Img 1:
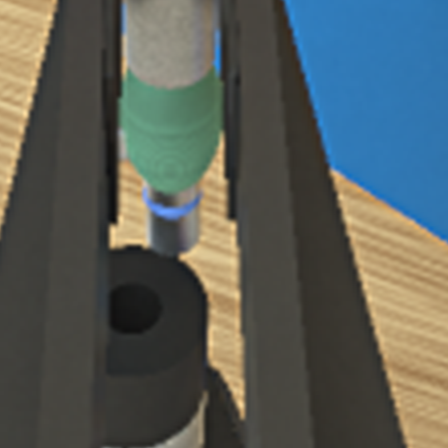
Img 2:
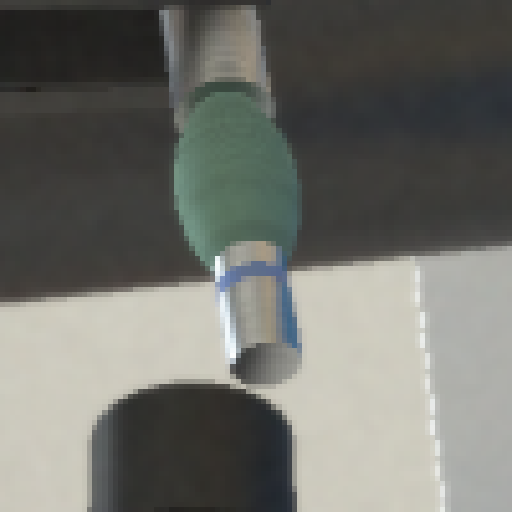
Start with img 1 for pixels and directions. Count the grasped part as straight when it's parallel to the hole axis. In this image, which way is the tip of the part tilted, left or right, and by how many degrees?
Right, 2 degrees

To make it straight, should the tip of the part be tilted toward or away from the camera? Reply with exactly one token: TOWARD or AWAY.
TOWARD

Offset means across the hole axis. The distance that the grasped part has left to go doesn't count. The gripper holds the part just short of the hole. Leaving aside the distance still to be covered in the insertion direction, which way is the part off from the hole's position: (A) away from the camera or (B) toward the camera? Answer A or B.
A

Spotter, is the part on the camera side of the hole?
No

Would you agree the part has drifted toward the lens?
No

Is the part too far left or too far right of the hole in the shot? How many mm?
Right, 4.1 mm

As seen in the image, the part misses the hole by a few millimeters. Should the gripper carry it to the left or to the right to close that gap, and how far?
To the left, 4.1 mm
